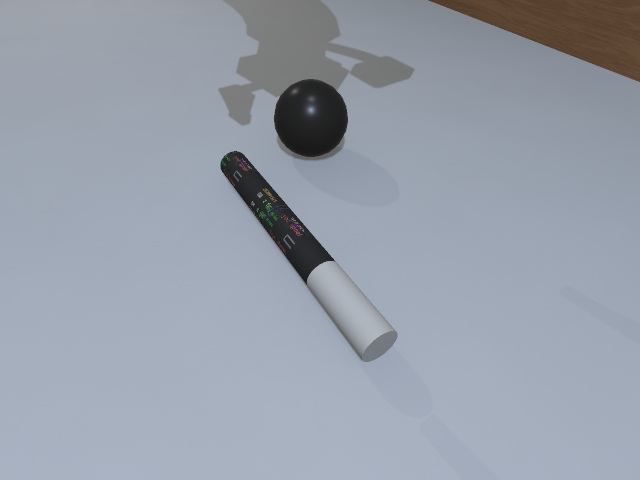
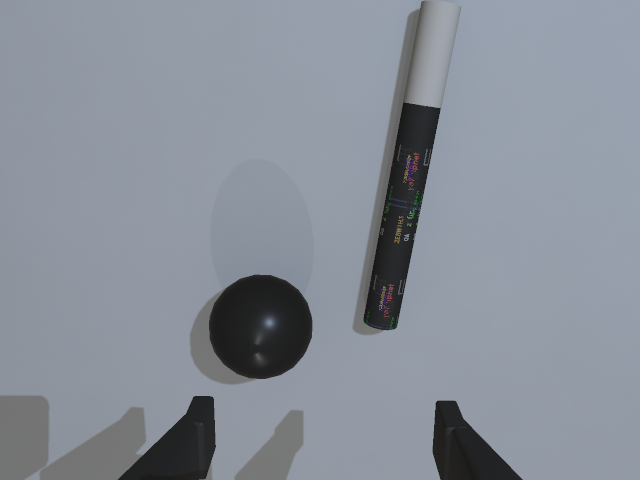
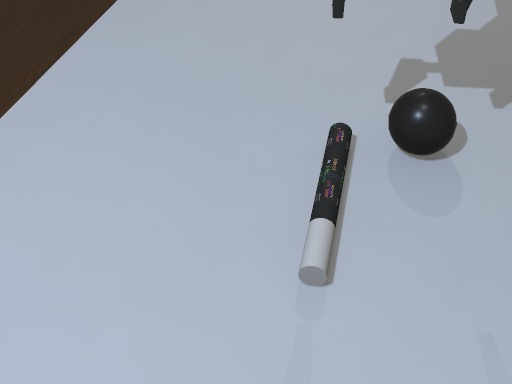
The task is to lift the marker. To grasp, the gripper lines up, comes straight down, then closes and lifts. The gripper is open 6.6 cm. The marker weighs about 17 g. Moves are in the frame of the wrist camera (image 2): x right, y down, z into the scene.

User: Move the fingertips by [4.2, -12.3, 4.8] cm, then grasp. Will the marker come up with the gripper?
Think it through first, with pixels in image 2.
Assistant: Open fingertips: [346, 64] and [517, 66]
Their height above the table: 2.5 cm
Way in: clear.
Between the pads: nothing. They close 0.8 cm short of it.
Answer: No.

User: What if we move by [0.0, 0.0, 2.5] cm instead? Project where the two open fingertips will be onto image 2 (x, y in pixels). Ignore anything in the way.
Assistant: [228, 399] and [419, 402]
